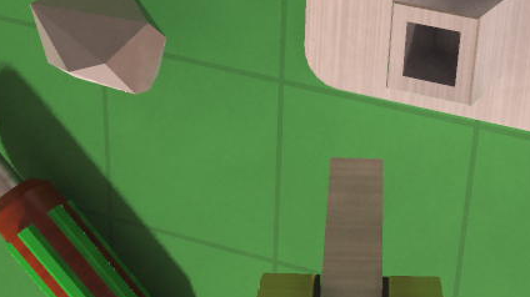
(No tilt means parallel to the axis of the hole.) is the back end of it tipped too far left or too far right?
right
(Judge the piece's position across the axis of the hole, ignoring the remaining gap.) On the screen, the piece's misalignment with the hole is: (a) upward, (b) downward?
(b) downward
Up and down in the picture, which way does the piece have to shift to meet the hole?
Up
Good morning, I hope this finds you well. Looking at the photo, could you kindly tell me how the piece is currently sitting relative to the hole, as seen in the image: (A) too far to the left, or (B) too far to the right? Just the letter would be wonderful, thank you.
A
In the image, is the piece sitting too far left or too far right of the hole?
Left
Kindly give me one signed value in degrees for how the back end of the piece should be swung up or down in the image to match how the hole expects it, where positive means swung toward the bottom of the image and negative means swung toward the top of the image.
-14.6°
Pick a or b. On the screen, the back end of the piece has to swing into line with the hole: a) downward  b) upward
b
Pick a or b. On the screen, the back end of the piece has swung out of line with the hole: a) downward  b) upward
a
